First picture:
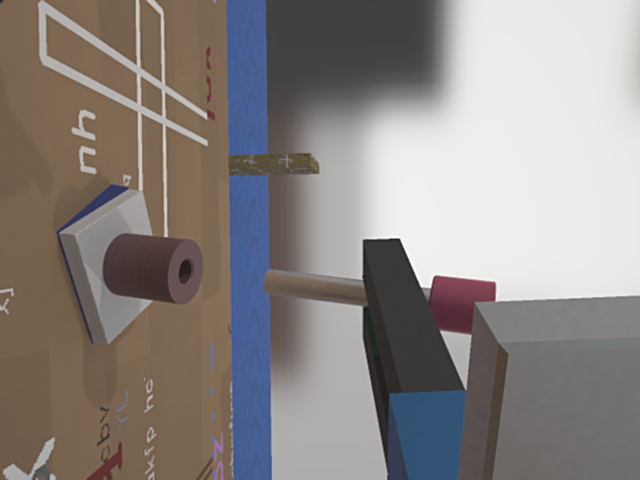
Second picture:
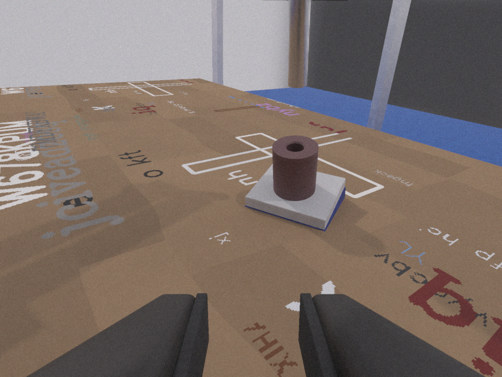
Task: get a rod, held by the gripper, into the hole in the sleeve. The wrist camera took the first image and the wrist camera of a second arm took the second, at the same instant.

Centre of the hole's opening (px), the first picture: (186, 272)
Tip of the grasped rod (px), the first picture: (268, 281)
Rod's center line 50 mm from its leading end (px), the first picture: (414, 299)
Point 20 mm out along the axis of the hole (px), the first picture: (236, 278)
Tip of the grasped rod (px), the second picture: (297, 84)
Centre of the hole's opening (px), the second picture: (295, 146)
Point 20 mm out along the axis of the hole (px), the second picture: (296, 109)
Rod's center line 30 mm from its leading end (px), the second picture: (299, 8)
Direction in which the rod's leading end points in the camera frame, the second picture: [0.07, 0.79, 0.61]
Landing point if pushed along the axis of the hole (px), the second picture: (295, 145)
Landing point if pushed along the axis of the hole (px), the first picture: (187, 271)
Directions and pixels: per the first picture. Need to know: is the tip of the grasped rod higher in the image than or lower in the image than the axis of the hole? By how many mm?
0 mm
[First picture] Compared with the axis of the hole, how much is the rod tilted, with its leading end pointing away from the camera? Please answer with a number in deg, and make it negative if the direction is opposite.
0
